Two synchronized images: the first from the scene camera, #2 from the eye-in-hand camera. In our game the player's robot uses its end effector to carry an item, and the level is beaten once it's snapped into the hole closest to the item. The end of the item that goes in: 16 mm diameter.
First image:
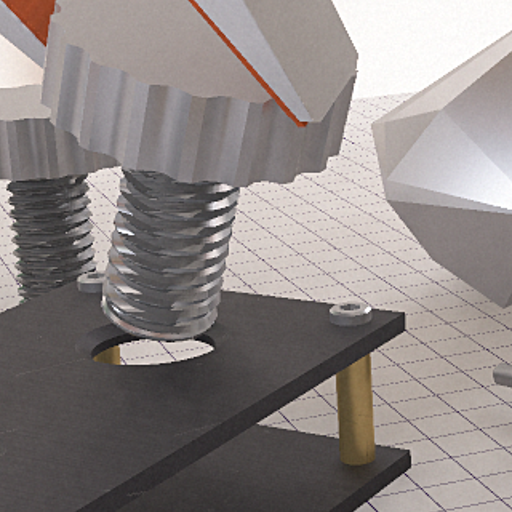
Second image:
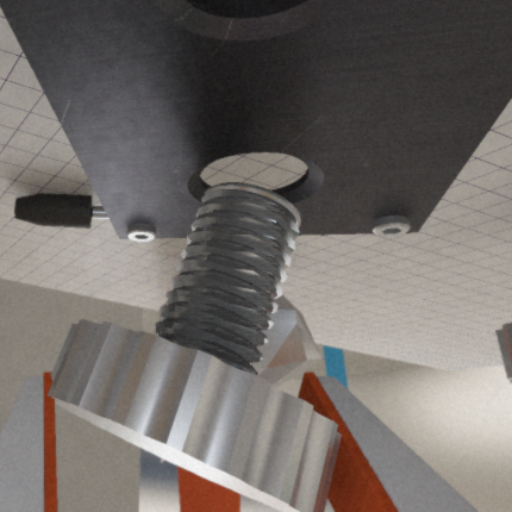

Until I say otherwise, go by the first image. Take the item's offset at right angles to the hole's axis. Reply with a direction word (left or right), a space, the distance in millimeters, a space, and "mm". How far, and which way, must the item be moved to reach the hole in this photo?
left 1 mm
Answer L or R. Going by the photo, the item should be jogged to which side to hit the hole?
L
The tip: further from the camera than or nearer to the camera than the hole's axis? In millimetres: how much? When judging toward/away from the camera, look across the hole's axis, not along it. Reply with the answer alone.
1 mm further
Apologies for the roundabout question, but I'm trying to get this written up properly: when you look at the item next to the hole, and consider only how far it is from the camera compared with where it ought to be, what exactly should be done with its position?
Move it closer to the camera
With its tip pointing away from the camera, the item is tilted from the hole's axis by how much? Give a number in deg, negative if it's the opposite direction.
14.2
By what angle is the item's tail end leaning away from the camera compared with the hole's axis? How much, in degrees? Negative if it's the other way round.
-14.2
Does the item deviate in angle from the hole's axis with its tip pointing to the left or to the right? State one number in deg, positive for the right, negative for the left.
-12.8
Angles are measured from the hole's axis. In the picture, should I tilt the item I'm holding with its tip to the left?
No
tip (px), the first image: (157, 313)
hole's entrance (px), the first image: (152, 339)
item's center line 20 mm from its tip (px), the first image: (180, 181)
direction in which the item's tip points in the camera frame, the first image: [-0.19, 0.85, 0.50]
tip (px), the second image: (251, 206)
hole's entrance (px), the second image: (253, 184)
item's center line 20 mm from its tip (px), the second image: (214, 319)
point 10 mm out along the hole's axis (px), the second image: (257, 241)
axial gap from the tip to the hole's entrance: 3 mm
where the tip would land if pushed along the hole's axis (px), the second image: (250, 187)
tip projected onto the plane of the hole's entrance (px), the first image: (159, 337)
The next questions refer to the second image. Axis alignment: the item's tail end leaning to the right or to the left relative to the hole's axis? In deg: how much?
18.6° left
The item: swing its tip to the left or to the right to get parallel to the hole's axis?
left
